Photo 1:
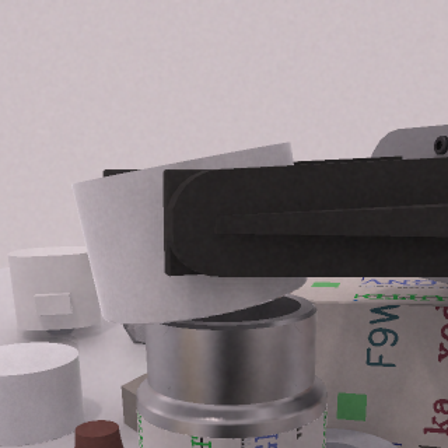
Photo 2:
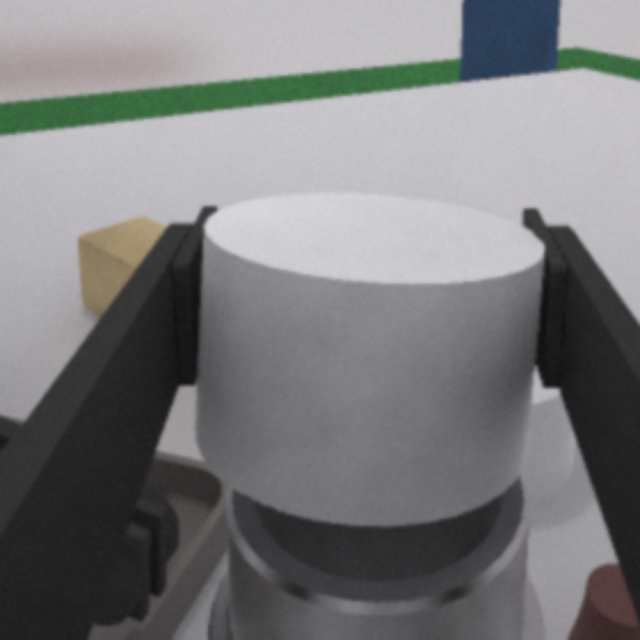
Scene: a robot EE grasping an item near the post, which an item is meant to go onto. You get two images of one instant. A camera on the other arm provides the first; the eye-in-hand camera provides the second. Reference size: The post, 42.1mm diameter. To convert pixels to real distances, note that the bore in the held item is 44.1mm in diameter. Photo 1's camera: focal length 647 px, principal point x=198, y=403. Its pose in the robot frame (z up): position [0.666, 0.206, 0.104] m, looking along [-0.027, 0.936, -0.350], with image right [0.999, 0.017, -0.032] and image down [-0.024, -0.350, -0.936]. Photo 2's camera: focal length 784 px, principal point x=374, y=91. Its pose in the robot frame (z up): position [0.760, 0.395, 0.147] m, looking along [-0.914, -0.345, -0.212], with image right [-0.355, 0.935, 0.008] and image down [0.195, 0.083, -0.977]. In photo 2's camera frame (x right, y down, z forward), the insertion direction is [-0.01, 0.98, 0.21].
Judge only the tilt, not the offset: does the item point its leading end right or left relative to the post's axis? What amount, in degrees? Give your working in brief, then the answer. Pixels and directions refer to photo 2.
Leading end at x=361, y=424
20 mm back along its center line: x=370, y=293
If it were straight, that would be at x=362, y=300
The difference has a component of 8.0 px right
At about 6.9 px/mm, that's 8.0 / 6.9 = 1.2 mm
Its rear end leans asin(1.2 / 20) = 3° that way, so its leading end points left
Answer: 3° left
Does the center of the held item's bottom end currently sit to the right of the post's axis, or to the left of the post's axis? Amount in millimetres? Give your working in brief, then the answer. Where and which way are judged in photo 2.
Leading end at x=361, y=424, post at x=377, y=480
Gap along the axis ≈ 3.7 mm
Pushed straight on, it lands at x=361, y=446
Its miss has a component of 16.5 px left
Scale that way ≈ 6.9 px/mm
Offset = 16.5 / 6.9 = 2.4 mm
Answer: 2.4 mm left
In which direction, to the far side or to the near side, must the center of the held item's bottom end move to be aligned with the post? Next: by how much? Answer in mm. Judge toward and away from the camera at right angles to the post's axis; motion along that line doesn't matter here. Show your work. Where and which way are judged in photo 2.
Photo 2: leading end at x=361, y=424, post at x=377, y=480
Photo 1: leading end at x=204, y=295, post at x=229, y=305
Let g be the gap along the axis, d the offset away from photo 2's camera, and s the offset to the right in photo 2
s ≈ -2.4 mm
In photo 2 it looks 7.5 mm out along the axis: 0.78 g + 0.62 d + 0.01 s = 7.5
In photo 1 it looks -5.9 mm across the axis (right is positive): -0.93 d - 0.38 s = -5.9
Solving: g = 3.8 mm, d = 7.3 mm
Answer: 7.3 mm to the near side
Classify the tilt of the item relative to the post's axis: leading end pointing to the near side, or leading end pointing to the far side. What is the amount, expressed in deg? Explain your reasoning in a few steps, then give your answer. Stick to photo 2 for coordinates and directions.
Leading end at x=361, y=424
20 mm back along its center line: x=370, y=293
If it were straight, that would be at x=362, y=300
The difference has a component of 8.7 px to the far side
At about 3.23 px/mm, that's 8.7 / 3.23 = 2.7 mm
Its rear end leans asin(2.7 / 20) = 8° that way, so its leading end points to the near side
Answer: 8° to the near side
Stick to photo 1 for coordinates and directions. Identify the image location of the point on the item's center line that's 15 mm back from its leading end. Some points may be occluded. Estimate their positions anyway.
x=192, y=230
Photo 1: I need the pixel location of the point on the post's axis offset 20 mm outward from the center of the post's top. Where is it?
x=228, y=220
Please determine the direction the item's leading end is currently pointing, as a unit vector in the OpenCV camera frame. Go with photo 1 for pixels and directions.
[0.18, 0.92, 0.34]
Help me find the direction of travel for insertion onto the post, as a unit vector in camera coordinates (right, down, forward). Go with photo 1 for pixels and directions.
[0.03, 0.94, 0.35]
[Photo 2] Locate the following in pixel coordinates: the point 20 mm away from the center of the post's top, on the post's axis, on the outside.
x=379, y=351
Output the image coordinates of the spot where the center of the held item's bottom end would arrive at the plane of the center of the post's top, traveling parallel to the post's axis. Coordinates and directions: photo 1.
x=204, y=310
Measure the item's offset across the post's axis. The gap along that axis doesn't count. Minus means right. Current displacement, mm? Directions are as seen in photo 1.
6.0 mm
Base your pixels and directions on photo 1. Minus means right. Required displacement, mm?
-6.0 mm
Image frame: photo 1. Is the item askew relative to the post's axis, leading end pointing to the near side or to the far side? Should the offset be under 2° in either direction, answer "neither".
neither
